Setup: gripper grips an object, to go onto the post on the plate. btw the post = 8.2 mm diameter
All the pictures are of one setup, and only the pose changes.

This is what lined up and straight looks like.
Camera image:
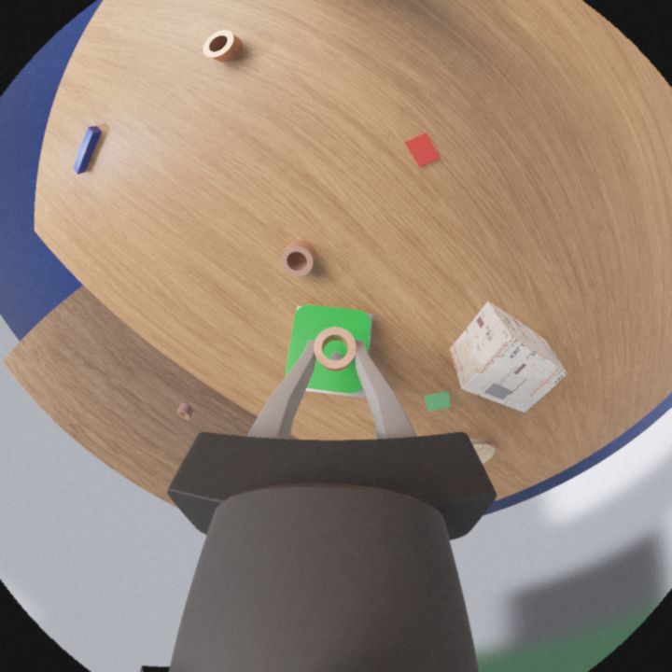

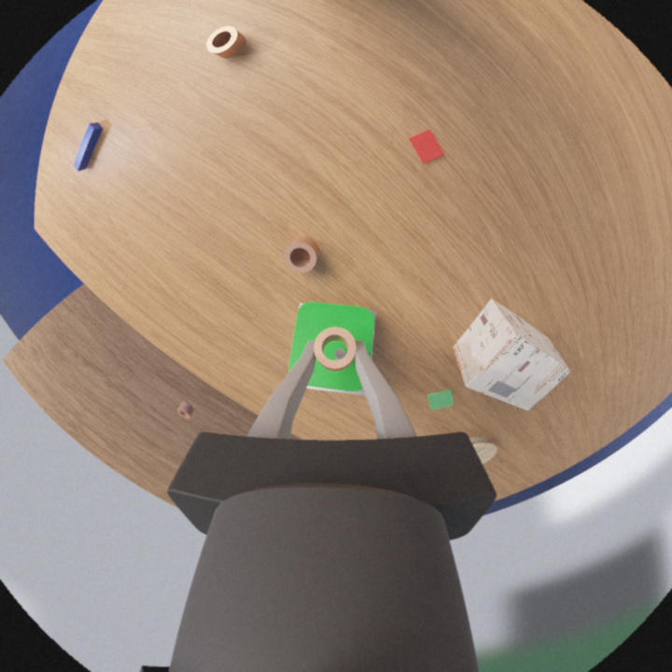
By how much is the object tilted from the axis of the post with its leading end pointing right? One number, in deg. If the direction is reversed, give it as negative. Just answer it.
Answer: 0
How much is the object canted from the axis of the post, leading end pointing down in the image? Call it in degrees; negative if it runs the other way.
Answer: 0
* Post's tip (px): (340, 353)
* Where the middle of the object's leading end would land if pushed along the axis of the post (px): (336, 356)

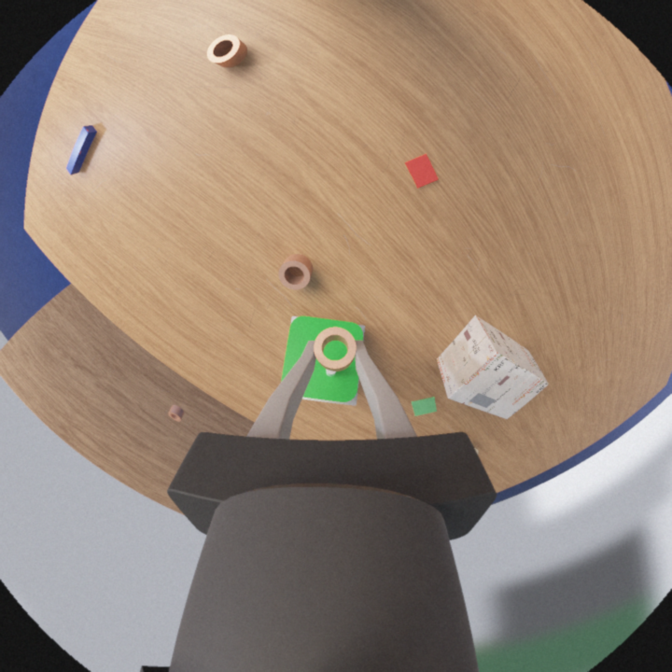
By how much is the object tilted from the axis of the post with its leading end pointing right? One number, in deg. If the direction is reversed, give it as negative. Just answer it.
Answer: 4
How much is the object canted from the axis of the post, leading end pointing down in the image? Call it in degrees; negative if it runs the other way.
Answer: 1
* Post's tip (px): (331, 369)
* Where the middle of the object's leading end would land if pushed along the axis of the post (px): (334, 358)

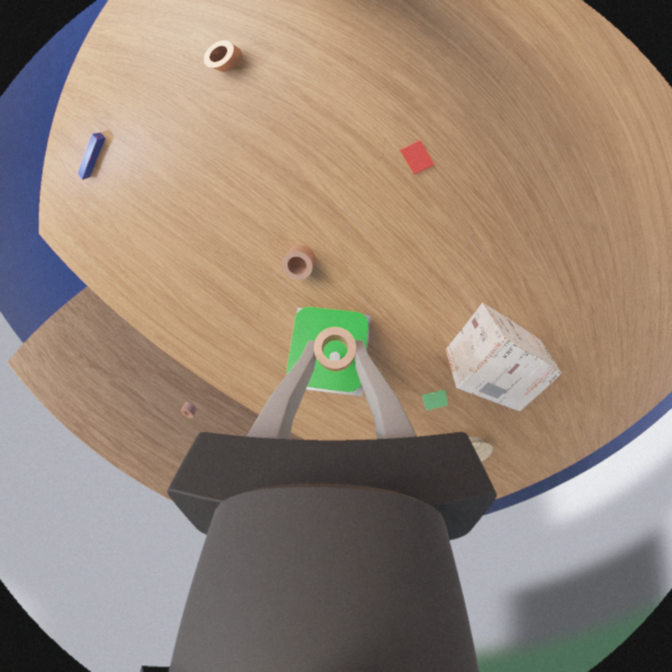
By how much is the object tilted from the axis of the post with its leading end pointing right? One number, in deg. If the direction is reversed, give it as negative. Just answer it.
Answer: 0
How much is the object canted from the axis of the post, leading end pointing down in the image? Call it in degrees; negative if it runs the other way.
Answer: 0
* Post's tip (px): (334, 356)
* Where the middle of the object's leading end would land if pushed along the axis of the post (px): (336, 358)

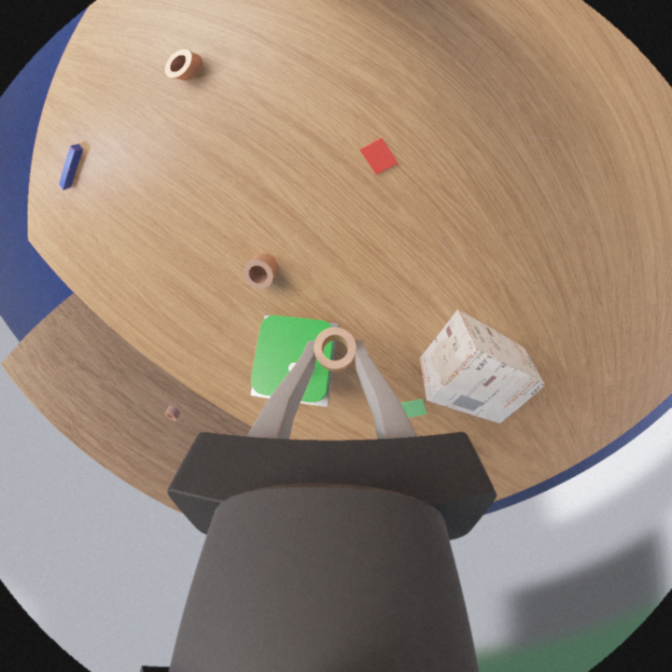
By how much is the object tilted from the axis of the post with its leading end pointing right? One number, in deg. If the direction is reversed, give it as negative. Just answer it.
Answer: 0
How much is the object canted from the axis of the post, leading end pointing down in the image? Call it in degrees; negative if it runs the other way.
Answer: 0
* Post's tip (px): (293, 368)
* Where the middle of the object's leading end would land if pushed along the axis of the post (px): (336, 357)

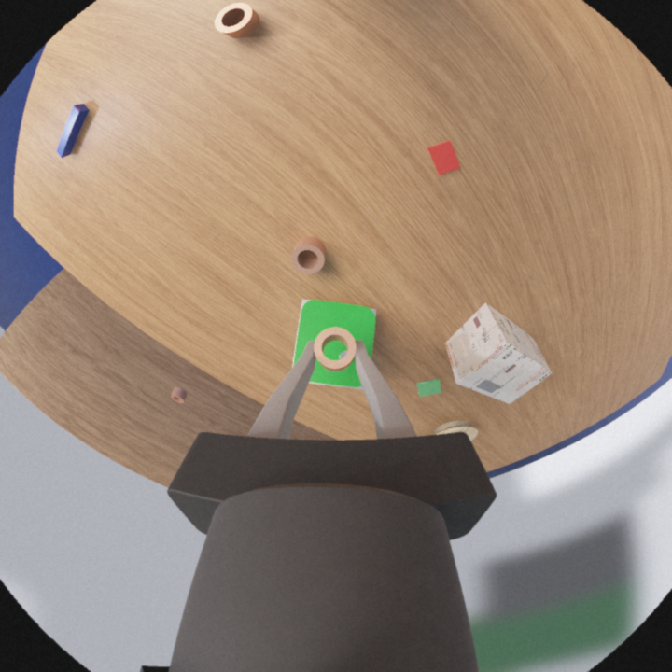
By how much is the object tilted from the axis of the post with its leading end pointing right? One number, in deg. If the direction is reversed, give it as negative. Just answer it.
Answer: 5
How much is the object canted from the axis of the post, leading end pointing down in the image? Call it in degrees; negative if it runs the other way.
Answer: 7
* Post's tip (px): (345, 355)
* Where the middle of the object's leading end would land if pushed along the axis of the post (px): (333, 354)

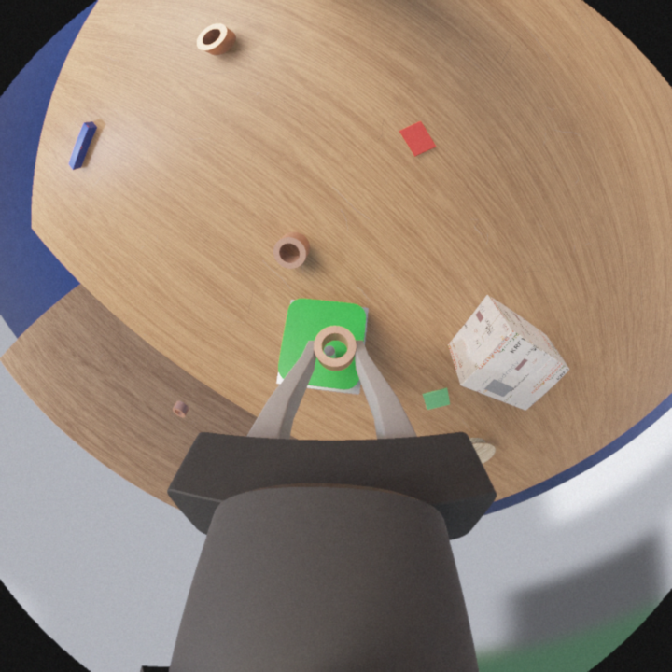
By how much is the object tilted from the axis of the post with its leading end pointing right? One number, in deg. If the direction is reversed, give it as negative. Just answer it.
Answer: 0
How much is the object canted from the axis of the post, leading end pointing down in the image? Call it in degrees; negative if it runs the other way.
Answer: 4
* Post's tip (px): (329, 350)
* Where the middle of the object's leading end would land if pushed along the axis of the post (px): (336, 354)

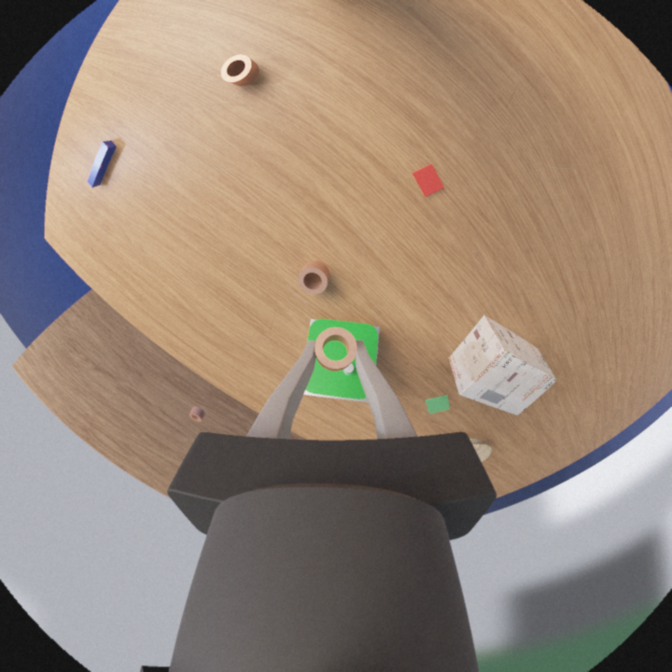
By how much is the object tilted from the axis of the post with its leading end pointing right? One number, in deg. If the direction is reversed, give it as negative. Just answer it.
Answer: -4
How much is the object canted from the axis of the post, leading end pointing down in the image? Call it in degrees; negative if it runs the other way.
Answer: 0
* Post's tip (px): (348, 367)
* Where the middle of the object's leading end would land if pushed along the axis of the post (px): (336, 362)
